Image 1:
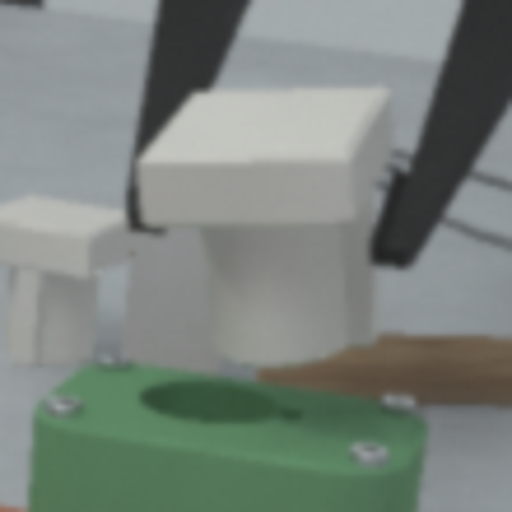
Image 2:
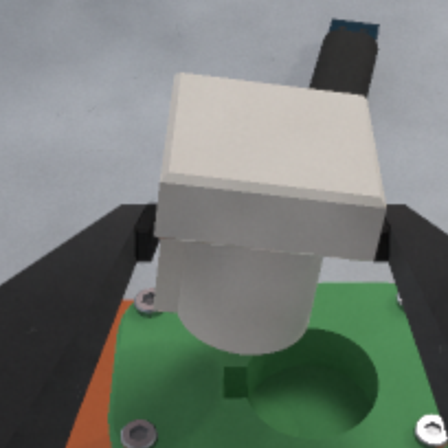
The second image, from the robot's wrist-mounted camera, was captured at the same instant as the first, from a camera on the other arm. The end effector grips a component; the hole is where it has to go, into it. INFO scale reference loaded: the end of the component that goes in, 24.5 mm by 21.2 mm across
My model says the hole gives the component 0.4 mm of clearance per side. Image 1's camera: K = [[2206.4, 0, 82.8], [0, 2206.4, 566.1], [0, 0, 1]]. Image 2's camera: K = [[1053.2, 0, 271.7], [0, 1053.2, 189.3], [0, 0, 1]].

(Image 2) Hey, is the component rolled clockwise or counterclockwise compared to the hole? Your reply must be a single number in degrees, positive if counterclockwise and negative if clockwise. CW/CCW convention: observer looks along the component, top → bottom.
-1.0

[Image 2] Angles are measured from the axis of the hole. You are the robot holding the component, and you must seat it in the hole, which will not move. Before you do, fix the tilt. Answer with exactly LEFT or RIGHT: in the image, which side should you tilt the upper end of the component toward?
LEFT

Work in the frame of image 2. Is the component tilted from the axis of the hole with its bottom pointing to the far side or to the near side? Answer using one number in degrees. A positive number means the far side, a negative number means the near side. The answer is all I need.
-10.4

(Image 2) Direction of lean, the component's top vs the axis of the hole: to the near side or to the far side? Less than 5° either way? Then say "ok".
far side

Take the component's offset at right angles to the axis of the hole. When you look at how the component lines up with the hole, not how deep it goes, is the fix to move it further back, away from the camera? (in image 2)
No

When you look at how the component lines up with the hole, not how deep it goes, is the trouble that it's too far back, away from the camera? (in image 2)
Yes
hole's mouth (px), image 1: (210, 402)
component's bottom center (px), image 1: (284, 339)
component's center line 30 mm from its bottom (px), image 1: (267, 141)
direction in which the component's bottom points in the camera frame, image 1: [0.12, 0.87, 0.47]
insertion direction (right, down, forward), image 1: [-0.07, 0.93, 0.36]
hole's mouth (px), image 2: (311, 381)
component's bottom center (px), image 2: (242, 311)
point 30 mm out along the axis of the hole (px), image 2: (317, 255)
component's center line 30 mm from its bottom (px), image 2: (270, 149)
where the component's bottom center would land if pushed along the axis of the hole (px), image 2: (243, 360)
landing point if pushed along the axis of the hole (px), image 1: (275, 421)
